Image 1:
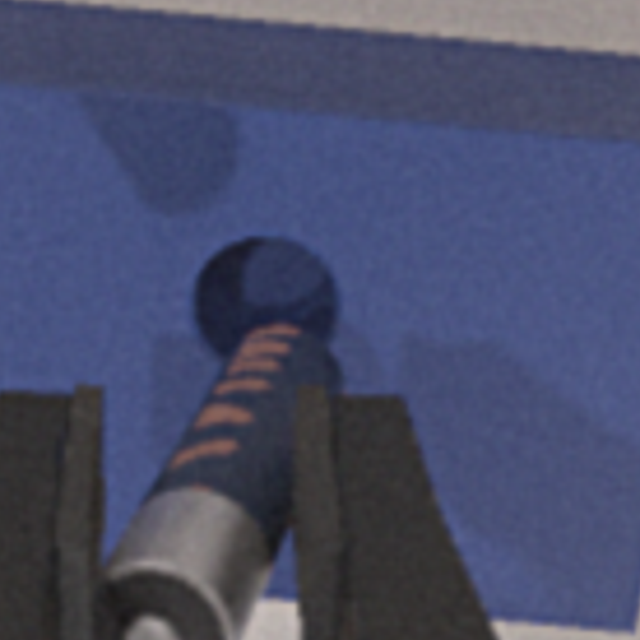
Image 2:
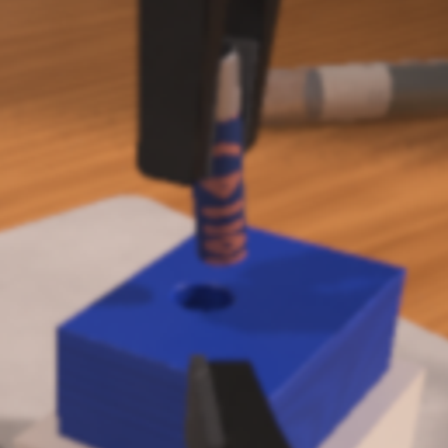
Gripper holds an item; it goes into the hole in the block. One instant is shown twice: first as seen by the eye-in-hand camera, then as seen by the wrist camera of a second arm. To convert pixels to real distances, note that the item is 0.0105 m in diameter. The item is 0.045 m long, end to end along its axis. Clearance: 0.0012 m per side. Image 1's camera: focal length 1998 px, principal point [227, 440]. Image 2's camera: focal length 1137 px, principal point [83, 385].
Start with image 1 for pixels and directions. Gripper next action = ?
Swing the item's back end 10 degrees right and 3 degrees farther from the camera, pivoting on its tip. Move the item 2.2 mm left and 2.8 mm closer to the camera. Then slide it straight in.
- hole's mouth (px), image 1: [264, 305]
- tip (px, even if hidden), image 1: [285, 384]
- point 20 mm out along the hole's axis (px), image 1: [257, 406]
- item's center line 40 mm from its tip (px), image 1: [169, 608]
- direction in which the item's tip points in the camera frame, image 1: [0.22, -0.40, 0.89]
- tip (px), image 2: [222, 253]
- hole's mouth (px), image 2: [202, 296]
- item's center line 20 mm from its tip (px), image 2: [216, 167]
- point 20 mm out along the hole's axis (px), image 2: [208, 208]
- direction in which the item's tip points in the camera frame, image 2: [0.14, 0.77, 0.63]
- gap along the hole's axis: 9.9 mm
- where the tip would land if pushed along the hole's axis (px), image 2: [219, 295]
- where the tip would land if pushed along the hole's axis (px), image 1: [287, 335]

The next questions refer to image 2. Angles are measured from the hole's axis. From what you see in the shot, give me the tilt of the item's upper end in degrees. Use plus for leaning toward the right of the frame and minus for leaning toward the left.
-7°
